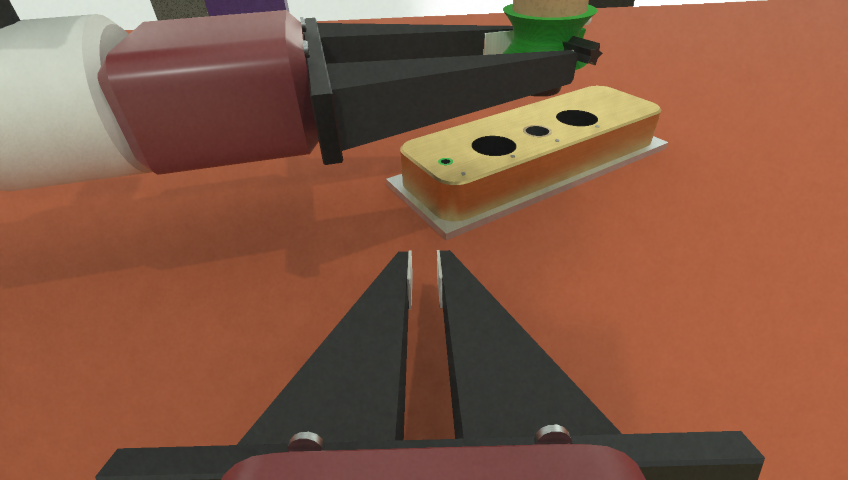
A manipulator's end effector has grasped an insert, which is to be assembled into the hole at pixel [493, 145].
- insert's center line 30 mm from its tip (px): (549, 9)
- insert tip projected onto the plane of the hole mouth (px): (530, 146)
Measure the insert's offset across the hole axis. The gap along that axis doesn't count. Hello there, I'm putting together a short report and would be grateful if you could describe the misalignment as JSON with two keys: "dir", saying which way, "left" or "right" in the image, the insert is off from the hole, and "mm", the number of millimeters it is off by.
{"dir": "right", "mm": 17}
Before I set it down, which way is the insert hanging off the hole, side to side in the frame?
Right
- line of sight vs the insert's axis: 70 deg
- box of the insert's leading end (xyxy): [517, 82, 559, 96]
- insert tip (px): (538, 89)
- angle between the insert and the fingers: 90 deg
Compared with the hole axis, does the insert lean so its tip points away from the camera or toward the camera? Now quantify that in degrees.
0 deg
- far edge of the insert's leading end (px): (538, 82)
